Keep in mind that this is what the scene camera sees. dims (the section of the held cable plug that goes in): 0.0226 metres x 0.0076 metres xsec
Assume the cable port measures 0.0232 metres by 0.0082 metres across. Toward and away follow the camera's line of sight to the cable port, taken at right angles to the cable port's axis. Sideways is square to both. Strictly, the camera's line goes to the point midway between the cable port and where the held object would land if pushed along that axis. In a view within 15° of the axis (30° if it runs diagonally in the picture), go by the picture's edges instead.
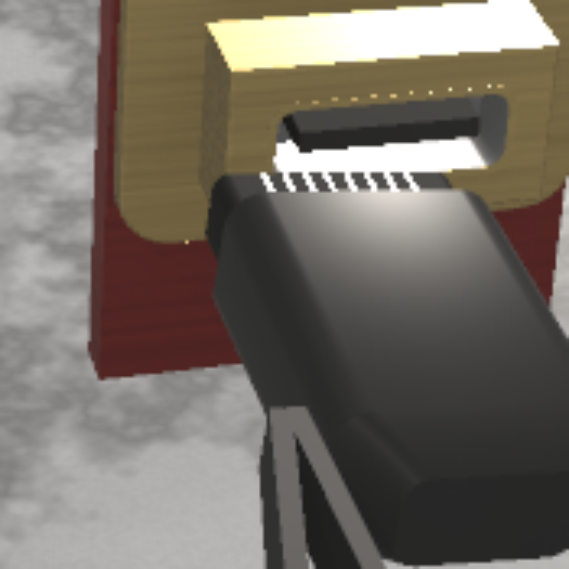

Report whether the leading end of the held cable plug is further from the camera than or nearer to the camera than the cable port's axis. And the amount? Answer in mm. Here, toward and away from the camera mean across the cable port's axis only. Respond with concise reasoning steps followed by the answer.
Tip at [327, 206], cable port at [393, 139]
Gap along the axis ≈ 11.9 mm
Pushed straight in, it lands at [293, 141]
Its miss has a component of 45.4 px nearer to the camera
Scale that way ≈ 8.56 px/mm
Offset = 45.4 / 8.56 = 5.3 mm
=> 5.3 mm nearer
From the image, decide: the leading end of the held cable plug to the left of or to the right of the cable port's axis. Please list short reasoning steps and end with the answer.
Tip at [327, 206], cable port at [393, 139]
Gap along the axis ≈ 11.9 mm
Pushed straight in, it lands at [293, 141]
Its miss has a component of 88.5 px to the left
Scale that way ≈ 10.51 px/mm
Offset = 88.5 / 10.51 = 8.4 mm
=> Left
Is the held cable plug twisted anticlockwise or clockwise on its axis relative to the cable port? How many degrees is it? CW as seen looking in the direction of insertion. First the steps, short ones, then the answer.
Across its tip, its midline runs from [208, 208] to [443, 204]
Matched to the cable port, that would run from [206, 218] to [444, 195]
So it's rolled about 5° clockwise
=> 5 degrees clockwise
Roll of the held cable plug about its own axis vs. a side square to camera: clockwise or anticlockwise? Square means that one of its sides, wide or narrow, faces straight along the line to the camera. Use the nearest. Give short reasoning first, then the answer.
Across its tip, its midline runs from [208, 208] to [443, 204]
Square to the camera, that would run from [217, 264] to [436, 149]
So it's rolled about 32° clockwise
=> Clockwise
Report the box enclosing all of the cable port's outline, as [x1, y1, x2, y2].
[273, 92, 510, 186]
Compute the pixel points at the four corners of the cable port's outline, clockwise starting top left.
[278, 112], [510, 92], [502, 164], [273, 186]
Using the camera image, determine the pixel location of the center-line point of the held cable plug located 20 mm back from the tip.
[390, 326]
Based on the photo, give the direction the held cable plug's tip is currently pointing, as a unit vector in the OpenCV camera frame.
[-0.37, -0.49, 0.79]
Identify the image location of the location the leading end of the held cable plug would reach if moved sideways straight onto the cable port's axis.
[429, 202]
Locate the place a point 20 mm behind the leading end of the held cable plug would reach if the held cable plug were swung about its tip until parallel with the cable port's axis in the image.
[390, 326]
